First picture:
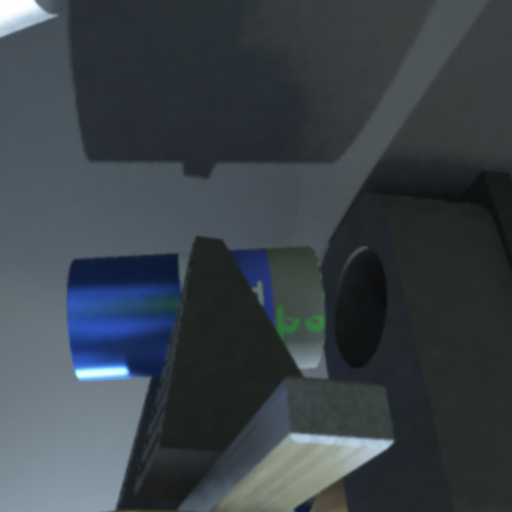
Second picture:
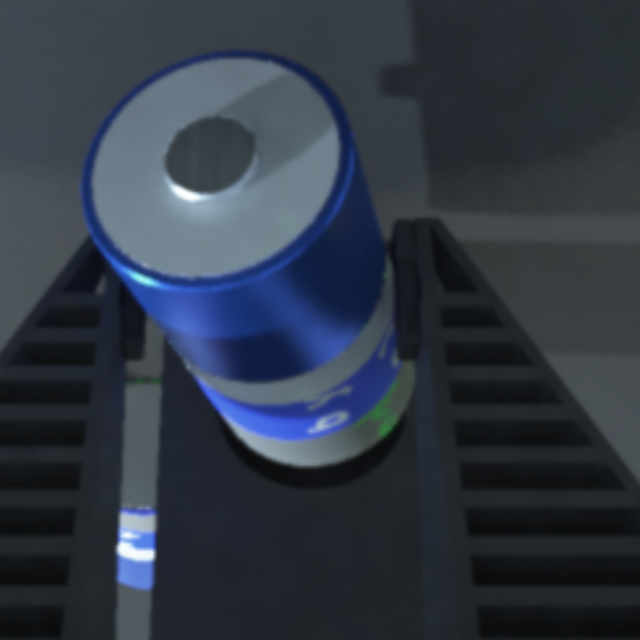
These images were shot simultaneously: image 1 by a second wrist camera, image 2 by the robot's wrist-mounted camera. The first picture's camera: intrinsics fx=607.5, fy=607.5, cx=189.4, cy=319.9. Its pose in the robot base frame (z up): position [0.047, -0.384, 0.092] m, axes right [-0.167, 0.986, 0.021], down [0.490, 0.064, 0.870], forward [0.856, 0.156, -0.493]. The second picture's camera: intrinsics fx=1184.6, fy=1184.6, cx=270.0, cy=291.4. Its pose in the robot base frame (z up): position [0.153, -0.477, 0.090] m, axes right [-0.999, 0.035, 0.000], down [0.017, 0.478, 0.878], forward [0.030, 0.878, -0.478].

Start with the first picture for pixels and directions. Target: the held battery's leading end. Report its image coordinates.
[311, 306]

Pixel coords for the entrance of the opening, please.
[358, 307]

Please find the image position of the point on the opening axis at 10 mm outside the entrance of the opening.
[314, 304]

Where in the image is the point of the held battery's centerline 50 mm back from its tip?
[77, 319]

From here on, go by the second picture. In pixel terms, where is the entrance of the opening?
[311, 396]

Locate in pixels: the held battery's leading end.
[315, 369]

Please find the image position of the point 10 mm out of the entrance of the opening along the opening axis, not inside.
[311, 366]

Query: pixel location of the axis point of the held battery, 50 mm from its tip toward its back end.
[213, 162]

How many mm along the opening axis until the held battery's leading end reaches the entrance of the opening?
10.8 mm

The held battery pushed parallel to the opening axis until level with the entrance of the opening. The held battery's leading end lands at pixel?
[315, 402]

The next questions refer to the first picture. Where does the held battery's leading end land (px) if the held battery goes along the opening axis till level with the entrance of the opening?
[359, 310]

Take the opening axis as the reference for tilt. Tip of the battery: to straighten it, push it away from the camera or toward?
Away

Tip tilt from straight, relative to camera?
8.1° toward the camera.

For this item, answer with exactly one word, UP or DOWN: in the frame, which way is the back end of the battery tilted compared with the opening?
DOWN

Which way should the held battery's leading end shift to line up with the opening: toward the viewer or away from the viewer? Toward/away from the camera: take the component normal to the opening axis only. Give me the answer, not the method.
away

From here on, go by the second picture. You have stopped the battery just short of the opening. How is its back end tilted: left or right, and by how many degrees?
Left, 10.7°
